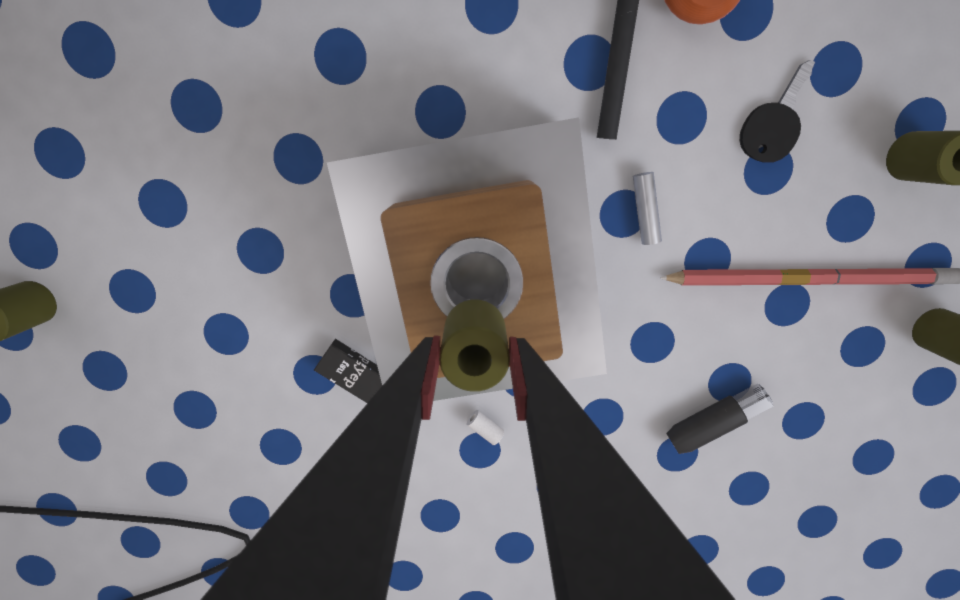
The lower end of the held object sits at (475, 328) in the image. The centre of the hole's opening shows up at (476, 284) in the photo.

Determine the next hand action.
Shift the held object 16 mm toward the viewer. Then push it straight in.

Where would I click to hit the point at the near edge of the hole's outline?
(477, 253)

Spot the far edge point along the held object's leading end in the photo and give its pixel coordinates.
(474, 356)

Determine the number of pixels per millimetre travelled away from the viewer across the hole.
2.7

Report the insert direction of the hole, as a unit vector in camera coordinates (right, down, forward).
[0.00, -0.30, 0.95]

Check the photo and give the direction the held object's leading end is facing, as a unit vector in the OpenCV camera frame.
[0.00, -0.30, 0.95]

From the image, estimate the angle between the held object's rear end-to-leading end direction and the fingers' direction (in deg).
0°

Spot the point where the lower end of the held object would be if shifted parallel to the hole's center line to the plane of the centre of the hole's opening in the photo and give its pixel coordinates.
(475, 327)

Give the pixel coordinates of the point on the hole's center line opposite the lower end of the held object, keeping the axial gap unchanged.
(476, 285)

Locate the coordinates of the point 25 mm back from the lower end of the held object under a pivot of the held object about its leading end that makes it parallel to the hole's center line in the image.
(474, 355)

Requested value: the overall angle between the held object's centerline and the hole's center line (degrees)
0°
